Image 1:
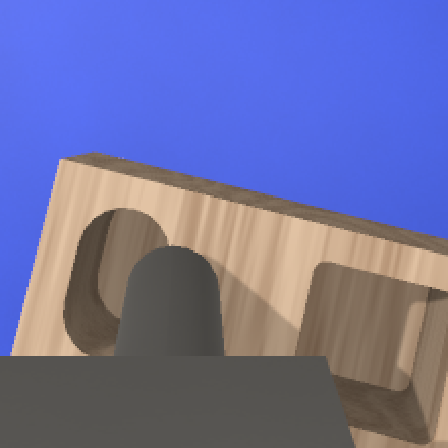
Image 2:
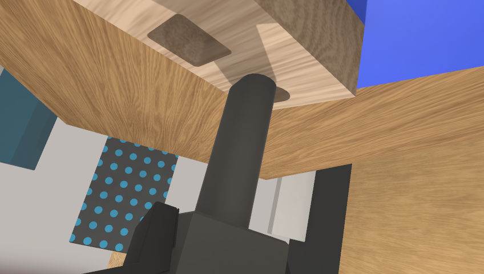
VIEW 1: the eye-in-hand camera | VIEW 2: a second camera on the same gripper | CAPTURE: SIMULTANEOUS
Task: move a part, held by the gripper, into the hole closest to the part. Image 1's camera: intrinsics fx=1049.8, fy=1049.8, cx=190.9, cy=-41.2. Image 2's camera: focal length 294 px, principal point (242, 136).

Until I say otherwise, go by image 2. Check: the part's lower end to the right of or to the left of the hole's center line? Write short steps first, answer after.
Tip at (252, 90), hole at (265, 95)
Gap along the axis ≈ 3.7 mm
Pushed straight in, it lands at (253, 83)
Its miss has a component of 13.7 px to the left
Scale that way ≈ 1.93 px/mm
Offset = 13.7 / 1.93 = 7.1 mm
Final answer: Left

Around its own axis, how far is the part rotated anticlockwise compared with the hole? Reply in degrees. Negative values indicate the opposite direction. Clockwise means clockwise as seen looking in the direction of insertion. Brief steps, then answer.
Across its tip, its midline runs from (237, 81) to (265, 98)
Matched to the hole, that would run from (240, 80) to (263, 99)
So it's rolled about 13° anticlockwise
Final answer: 13

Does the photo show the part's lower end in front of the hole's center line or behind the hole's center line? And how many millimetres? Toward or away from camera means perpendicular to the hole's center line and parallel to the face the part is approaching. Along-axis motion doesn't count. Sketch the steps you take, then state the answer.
Image 2: tip at (252, 90), hole at (265, 95)
Image 1: tip at (172, 321), hole at (116, 284)
Let g be the gap along the axis, d the offset away from image 2's camera, and s the offset to the right in image 2
s ≈ -7.1 mm
In image 2 it looks -1.2 mm out along the axis: 0.91 g + 0.42 d + 0.01 s = -1.2
In image 1 it looks 12.4 mm across the axis (right is positive): -0.96 d - 0.29 s = 12.4
Solving: g = 3.7 mm, d = -10.8 mm
Final answer: In front, 10.8 mm

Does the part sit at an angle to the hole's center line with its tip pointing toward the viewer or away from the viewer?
Away

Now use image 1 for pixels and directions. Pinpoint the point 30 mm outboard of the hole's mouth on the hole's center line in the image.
(88, 312)

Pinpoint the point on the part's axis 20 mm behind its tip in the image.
(170, 362)

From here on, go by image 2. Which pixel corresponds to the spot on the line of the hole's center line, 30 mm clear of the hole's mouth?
(253, 148)

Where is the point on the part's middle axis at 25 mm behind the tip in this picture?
(241, 133)

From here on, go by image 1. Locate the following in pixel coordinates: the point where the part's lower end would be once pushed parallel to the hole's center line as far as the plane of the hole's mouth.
(174, 317)

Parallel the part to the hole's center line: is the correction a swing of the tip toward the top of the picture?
No

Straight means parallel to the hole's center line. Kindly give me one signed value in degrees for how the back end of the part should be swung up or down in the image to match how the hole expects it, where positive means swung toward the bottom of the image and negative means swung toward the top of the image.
-9°
